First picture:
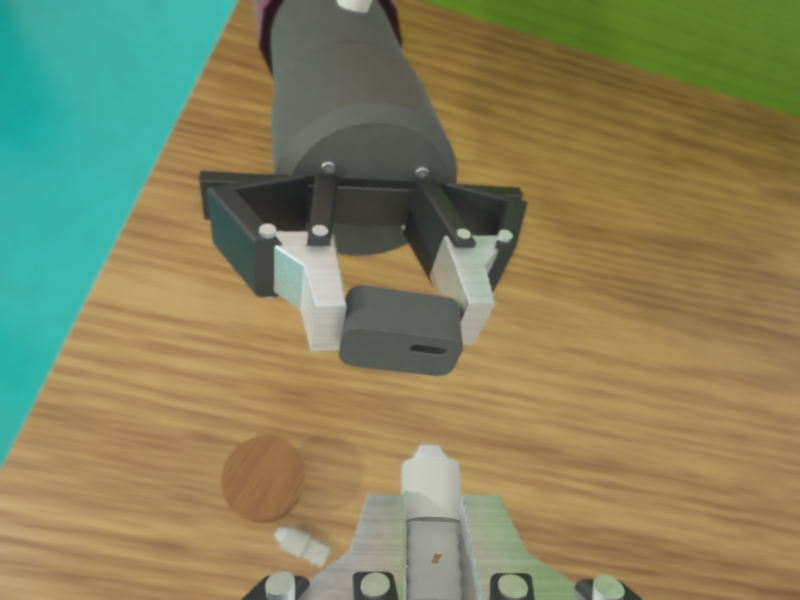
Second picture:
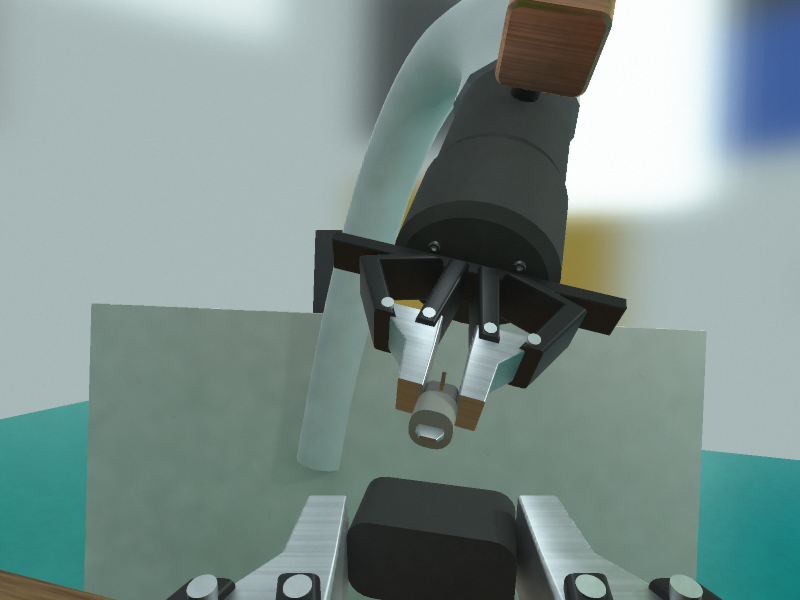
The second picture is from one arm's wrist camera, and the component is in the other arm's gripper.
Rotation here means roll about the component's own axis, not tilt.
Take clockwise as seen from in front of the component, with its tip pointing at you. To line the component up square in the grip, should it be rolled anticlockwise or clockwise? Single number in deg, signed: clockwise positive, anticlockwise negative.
3
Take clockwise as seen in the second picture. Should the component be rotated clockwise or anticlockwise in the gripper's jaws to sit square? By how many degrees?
3° clockwise
